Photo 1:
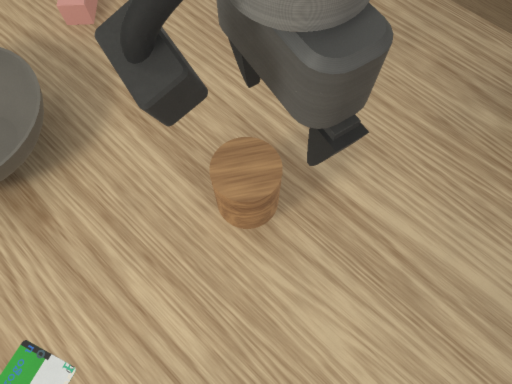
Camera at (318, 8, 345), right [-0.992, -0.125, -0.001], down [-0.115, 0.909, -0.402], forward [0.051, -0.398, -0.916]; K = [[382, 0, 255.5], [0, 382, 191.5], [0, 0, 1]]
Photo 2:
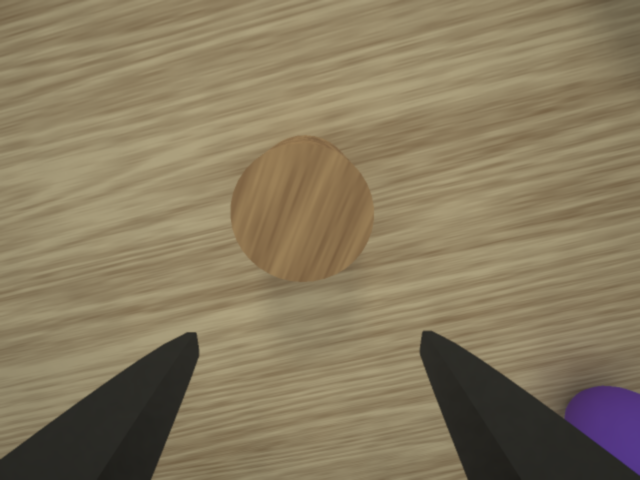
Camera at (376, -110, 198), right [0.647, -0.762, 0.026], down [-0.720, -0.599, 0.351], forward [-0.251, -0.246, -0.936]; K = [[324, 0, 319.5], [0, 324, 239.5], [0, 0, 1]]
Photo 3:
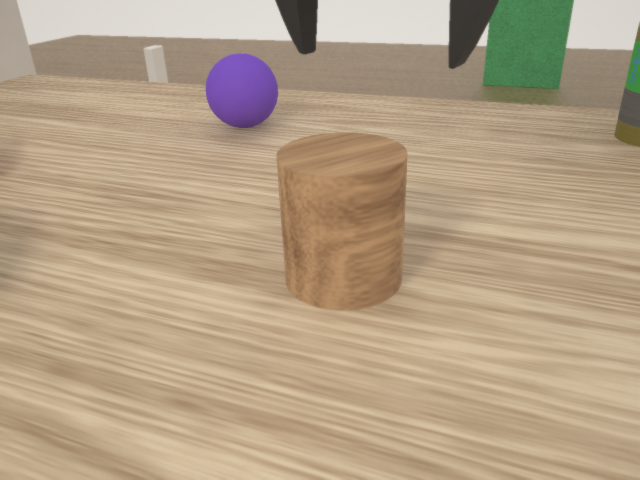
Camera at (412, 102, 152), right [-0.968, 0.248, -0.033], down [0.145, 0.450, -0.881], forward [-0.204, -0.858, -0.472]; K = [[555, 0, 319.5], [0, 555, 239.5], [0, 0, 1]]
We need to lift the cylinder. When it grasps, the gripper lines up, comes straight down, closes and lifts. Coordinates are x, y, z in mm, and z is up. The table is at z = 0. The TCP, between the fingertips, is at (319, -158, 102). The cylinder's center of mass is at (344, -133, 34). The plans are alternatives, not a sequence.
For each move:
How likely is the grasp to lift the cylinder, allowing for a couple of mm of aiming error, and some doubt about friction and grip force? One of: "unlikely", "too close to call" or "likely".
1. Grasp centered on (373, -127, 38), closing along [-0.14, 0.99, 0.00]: unlikely
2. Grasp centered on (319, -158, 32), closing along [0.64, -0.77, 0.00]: unlikely
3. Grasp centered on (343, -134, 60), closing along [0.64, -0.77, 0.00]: likely
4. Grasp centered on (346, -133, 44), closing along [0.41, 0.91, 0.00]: likely
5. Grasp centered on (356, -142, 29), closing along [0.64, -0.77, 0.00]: unlikely
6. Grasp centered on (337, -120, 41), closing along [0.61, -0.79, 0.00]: unlikely
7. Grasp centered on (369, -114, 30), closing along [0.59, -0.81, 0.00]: unlikely
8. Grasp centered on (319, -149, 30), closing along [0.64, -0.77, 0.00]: unlikely
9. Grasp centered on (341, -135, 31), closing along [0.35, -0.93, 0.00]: likely
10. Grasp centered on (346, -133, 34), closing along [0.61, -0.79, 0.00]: likely
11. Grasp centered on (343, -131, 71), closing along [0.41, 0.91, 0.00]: unlikely
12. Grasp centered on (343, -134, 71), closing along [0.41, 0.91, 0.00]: unlikely
